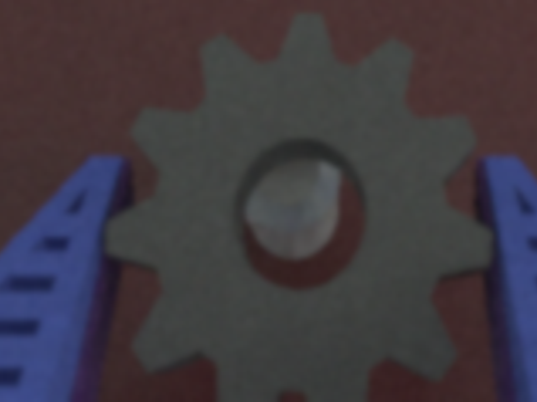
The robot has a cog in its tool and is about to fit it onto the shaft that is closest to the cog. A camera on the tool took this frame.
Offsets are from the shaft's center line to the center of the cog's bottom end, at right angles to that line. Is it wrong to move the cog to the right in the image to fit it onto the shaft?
Yes
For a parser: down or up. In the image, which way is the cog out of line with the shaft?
down
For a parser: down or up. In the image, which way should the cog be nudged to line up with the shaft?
up
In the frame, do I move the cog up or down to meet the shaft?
up
